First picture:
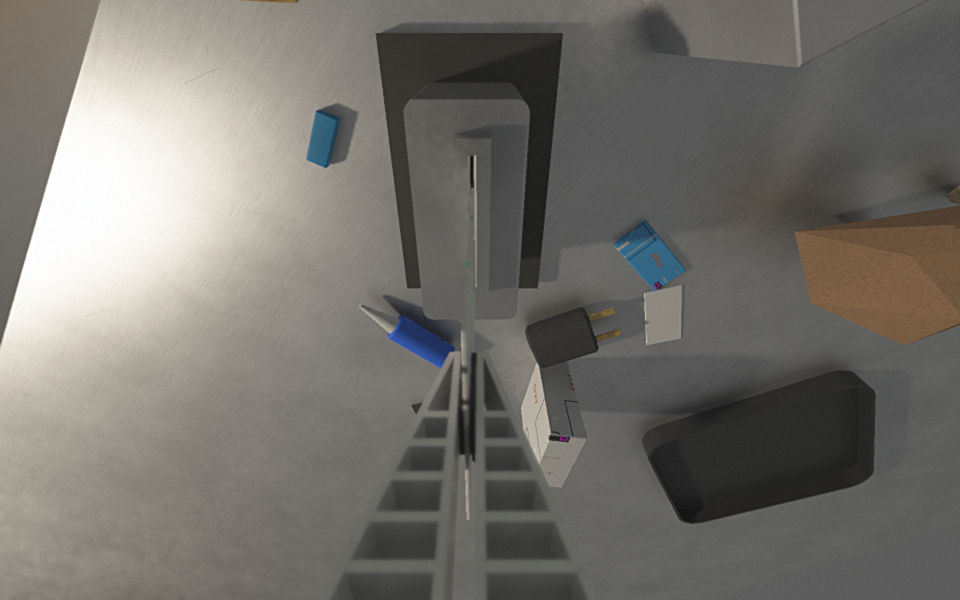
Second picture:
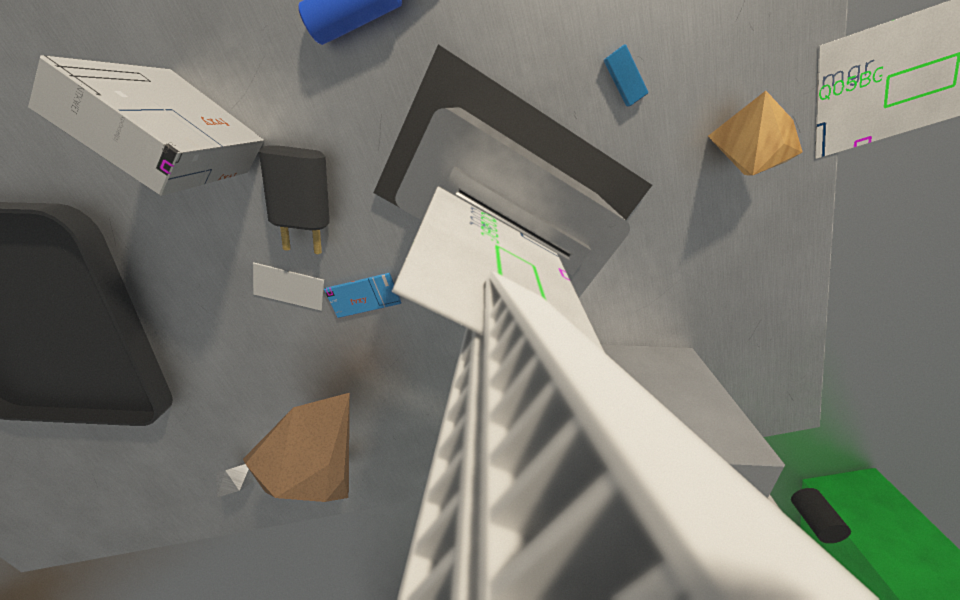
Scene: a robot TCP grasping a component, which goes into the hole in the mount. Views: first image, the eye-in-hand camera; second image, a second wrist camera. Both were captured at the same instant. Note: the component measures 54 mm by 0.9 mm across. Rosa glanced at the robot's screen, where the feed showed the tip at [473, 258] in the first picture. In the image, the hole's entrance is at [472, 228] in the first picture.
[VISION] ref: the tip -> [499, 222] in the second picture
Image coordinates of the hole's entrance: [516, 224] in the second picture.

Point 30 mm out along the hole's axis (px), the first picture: [471, 265]
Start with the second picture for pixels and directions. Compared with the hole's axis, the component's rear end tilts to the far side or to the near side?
Far side
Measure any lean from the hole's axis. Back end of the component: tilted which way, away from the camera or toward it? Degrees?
Away from the camera, 2°
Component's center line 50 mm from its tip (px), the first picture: [470, 334]
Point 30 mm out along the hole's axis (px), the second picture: [519, 248]
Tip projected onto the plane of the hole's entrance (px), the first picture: [473, 246]
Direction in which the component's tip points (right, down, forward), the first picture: [0.00, -0.52, 0.86]
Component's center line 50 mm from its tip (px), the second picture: [507, 275]
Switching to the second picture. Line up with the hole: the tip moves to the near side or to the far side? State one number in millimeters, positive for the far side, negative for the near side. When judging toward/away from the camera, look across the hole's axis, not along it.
4
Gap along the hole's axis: 10 mm
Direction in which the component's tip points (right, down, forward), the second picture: [0.00, -0.47, 0.88]
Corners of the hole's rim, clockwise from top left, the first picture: [469, 159], [474, 159], [475, 284], [471, 284]
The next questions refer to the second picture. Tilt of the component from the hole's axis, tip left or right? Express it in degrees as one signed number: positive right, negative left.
-3
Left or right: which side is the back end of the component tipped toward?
Right
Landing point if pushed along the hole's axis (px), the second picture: [499, 215]
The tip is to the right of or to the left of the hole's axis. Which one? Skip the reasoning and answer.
Left
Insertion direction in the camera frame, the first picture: [0.00, -0.56, 0.83]
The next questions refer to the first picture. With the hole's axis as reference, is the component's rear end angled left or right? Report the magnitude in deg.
0 deg
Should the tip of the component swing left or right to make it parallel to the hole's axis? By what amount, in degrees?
0 deg
